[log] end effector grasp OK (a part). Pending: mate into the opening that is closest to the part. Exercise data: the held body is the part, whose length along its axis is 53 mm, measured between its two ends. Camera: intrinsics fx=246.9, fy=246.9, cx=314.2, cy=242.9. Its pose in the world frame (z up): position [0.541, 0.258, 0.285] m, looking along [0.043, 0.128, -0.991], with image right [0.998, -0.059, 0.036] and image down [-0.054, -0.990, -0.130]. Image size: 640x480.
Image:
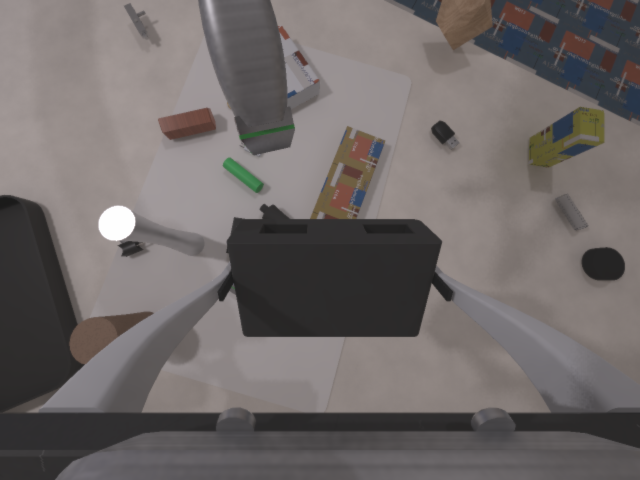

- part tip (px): [270, 150]
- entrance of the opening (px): [284, 228]
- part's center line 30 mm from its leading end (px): [238, 21]
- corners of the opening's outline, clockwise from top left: [264, 223], [307, 223], [306, 233], [259, 233]
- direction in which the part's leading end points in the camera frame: [0.18, 0.88, 0.44]
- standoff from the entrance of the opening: 28.1 mm
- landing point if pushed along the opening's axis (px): [277, 237]
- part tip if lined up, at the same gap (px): [279, 148]

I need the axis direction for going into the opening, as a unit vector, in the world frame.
[-0.03, -0.83, -0.56]

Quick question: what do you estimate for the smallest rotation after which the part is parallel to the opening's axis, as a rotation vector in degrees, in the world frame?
[1, 6, -9]

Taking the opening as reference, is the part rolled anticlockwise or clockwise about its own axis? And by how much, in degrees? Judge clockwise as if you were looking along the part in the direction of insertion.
anticlockwise, 18 degrees

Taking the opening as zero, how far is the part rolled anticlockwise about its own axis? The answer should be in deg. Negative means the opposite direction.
+18

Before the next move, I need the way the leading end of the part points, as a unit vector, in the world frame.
[0.15, -0.83, -0.54]

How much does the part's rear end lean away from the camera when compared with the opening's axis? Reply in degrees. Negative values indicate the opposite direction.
+2

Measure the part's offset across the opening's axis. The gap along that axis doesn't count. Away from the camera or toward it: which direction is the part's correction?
Away from the camera.

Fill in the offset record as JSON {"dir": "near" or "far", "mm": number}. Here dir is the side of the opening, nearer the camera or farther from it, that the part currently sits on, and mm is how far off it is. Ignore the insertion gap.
{"dir": "near", "mm": 7.6}
